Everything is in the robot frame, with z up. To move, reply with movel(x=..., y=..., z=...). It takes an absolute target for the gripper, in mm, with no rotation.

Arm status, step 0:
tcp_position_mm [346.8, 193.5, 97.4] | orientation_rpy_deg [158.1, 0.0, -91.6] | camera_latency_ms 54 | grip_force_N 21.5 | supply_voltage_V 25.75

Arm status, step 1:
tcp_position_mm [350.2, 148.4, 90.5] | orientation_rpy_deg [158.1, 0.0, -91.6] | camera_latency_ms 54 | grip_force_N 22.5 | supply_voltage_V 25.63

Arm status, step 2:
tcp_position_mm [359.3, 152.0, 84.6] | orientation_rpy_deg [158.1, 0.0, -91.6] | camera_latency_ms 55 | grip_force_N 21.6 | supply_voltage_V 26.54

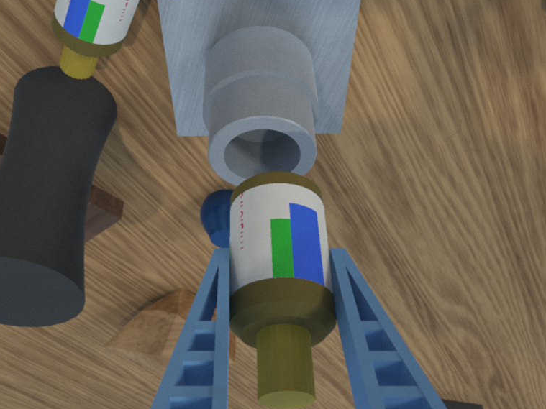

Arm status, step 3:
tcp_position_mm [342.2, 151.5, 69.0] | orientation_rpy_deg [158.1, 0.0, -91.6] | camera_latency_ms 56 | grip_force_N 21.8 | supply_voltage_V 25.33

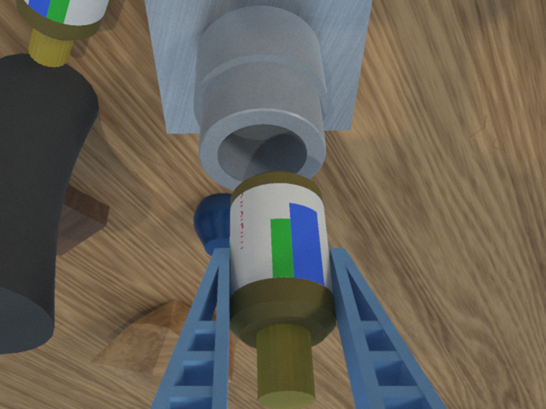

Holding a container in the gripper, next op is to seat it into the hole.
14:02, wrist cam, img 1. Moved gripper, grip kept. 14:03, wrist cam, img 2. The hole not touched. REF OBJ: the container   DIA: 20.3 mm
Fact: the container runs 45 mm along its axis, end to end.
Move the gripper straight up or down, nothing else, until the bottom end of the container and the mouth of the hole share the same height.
movel(x=342.2, y=151.5, z=57.7)
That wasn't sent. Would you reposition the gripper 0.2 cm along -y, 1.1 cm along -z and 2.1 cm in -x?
movel(x=321.2, y=149.5, z=58.0)
